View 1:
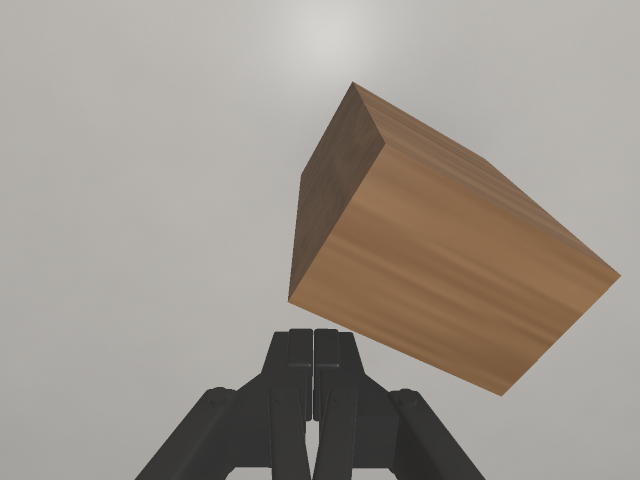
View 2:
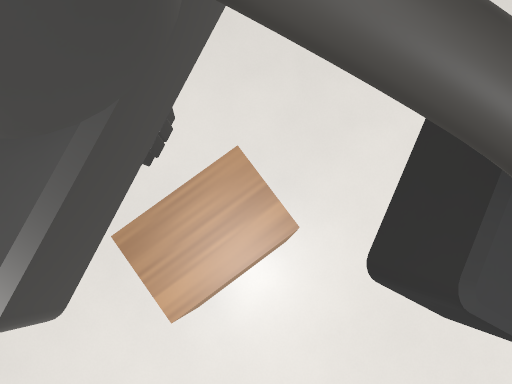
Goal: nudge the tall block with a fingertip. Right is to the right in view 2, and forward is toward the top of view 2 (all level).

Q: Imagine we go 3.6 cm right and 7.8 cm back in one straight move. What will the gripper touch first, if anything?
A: The tall block
